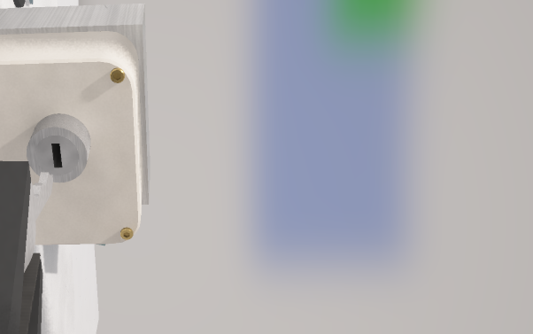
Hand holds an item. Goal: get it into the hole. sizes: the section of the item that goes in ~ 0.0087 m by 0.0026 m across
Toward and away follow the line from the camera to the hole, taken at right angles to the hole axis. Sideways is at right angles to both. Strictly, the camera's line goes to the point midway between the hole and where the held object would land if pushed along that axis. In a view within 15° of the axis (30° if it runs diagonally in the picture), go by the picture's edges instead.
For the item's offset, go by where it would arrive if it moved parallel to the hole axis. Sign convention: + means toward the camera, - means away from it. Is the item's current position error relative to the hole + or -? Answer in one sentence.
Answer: The error is -.

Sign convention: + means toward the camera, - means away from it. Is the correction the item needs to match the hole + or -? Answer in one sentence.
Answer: The correction is +.

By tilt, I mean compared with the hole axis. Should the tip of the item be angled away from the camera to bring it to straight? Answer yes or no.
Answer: no

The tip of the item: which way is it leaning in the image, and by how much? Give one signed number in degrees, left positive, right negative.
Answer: -6°

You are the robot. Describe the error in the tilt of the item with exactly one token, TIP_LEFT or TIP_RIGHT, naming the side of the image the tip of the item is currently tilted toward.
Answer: TIP_RIGHT
